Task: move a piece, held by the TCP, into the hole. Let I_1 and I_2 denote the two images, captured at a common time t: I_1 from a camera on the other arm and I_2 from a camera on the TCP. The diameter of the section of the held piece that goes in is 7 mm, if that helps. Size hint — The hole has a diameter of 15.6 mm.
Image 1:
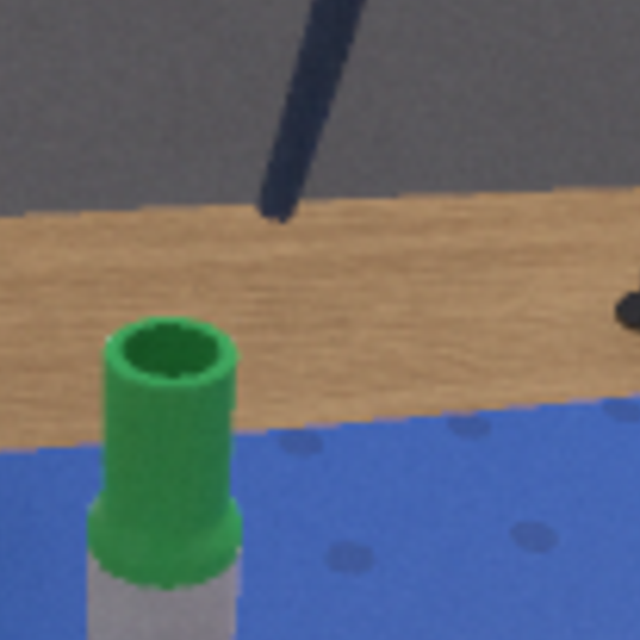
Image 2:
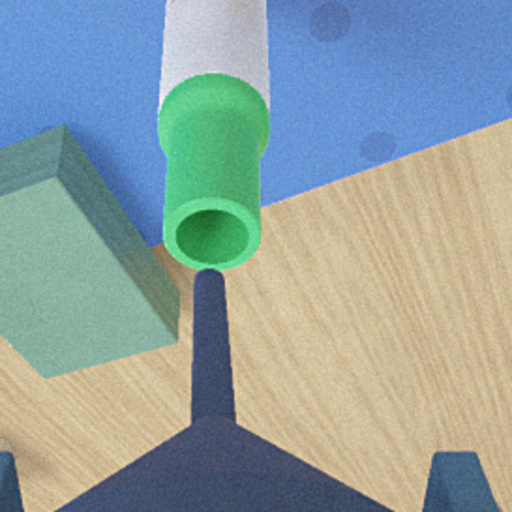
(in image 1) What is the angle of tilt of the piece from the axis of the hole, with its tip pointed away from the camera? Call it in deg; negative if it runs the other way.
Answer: 5

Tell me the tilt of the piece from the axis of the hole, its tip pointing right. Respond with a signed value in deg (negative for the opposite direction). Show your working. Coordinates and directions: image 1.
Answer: Tip at [275, 211]
30 mm back along its center line: [331, 25]
If it were straight, that would be at [287, 12]
The difference has a component of 44.1 px right
At about 7.46 px/mm, that's 44.1 / 7.46 = 5.9 mm
Its back end leans asin(5.9 / 30) = 11° that way, so its tip points left
So: -11

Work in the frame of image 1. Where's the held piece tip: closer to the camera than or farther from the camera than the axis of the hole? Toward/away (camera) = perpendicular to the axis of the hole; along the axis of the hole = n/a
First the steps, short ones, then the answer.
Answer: Image 1: tip at [275, 211], hole at [170, 350]
Image 2: tip at [209, 281], hole at [212, 237]
Let g be the gap along the axis, d the offset away from image 1's camera, and s the offset to the right in image 1
s ≈ 14.4 mm
In image 1 it looks 20.3 mm out along the axis: 0.85 g + 0.53 d - 0.02 s = 20.3
In image 2 it looks -0.4 mm across the axis (right is positive): -0.97 d - 0.23 s = -0.4
Solving: g = 26.1 mm, d = -3.0 mm
So: closer
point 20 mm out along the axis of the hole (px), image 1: [174, 234]
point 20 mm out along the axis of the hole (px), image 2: [210, 309]
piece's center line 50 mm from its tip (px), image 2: [215, 490]
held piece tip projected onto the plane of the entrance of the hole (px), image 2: [211, 181]
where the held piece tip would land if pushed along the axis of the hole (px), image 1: [264, 365]
